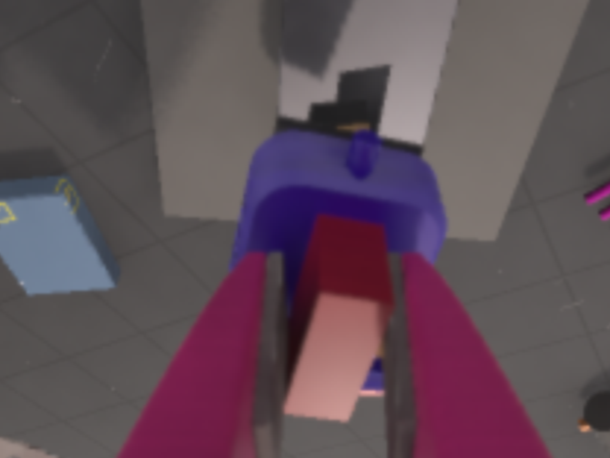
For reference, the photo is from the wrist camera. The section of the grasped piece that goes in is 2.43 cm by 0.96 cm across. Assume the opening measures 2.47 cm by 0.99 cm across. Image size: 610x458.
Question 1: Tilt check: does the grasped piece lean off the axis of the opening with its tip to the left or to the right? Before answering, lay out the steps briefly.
Tip at [324, 148]
50 mm back along its center line: [333, 332]
If it were straight, that would be at [317, 365]
The difference has a component of 16.9 px to the right
At about 6.84 px/mm, that's 16.9 / 6.84 = 2.5 mm
Its tail end leans asin(2.5 / 50) = 3° that way, so its tip points to the left
Answer: left
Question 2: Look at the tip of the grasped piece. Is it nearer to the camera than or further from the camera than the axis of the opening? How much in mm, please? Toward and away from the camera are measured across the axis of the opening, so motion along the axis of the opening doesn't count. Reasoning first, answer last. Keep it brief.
Tip at [324, 148], opening at [358, 113]
Gap along the axis ≈ 12.7 mm
Pushed straight in, it lands at [325, 108]
Its miss has a component of 5.4 px nearer to the camera
Scale that way ≈ 4.01 px/mm
Offset = 5.4 / 4.01 = 1.3 mm
Answer: 1.3 mm nearer
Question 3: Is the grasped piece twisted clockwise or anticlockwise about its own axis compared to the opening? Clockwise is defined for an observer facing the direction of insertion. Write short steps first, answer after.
Across its tip, its midline runs from [301, 143] to [347, 152]
Matched to the opening, that would run from [300, 146] to [347, 149]
So it's rolled about 8° clockwise
Answer: clockwise
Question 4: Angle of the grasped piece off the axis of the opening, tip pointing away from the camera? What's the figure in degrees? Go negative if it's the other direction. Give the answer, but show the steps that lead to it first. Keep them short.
Tip at [324, 148]
50 mm back along its center line: [333, 332]
If it were straight, that would be at [317, 365]
The difference has a component of 29.5 px nearer to the camera
At about 3.92 px/mm, that's 29.5 / 3.92 = 7.5 mm
Its tail end leans asin(7.5 / 50) = 9° that way, so its tip points further from the camera
Answer: 9
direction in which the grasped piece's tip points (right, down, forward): [-0.04, -0.66, 0.75]
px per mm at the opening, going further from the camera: 4.0
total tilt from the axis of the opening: 9°
